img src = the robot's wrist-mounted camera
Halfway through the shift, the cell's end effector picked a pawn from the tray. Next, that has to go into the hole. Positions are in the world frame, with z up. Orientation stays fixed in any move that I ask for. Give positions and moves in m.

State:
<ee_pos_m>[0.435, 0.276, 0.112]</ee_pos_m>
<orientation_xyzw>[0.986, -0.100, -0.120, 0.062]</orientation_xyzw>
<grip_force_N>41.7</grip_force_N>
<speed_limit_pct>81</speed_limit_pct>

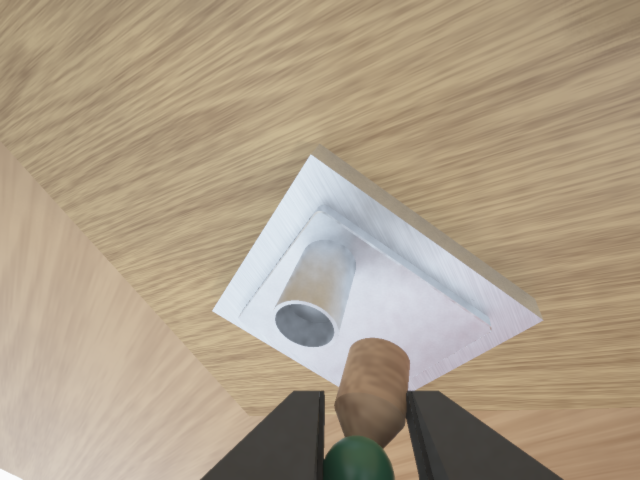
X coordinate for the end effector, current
0.435 m
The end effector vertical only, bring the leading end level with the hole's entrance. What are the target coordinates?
[0.435, 0.276, 0.112]
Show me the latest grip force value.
41.7 N
